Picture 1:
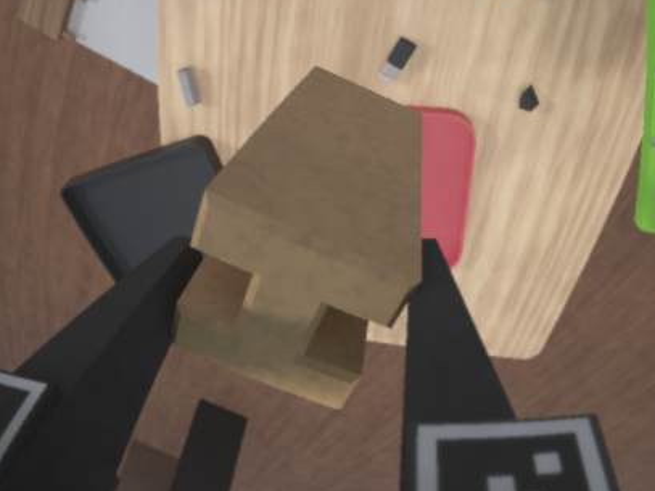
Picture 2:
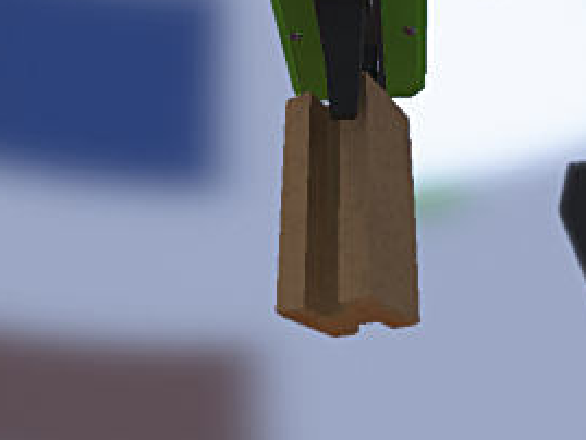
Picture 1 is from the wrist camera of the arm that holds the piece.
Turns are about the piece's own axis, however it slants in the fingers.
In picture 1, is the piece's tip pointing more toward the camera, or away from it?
Away
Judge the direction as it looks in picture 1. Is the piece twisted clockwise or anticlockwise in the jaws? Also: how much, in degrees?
Clockwise, 27 deg
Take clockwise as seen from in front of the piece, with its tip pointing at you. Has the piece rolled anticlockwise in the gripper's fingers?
Yes
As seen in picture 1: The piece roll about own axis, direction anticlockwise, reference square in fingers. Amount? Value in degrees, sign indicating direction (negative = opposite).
-27
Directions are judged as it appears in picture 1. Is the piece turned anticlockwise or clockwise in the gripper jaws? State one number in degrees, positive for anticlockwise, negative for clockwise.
-27
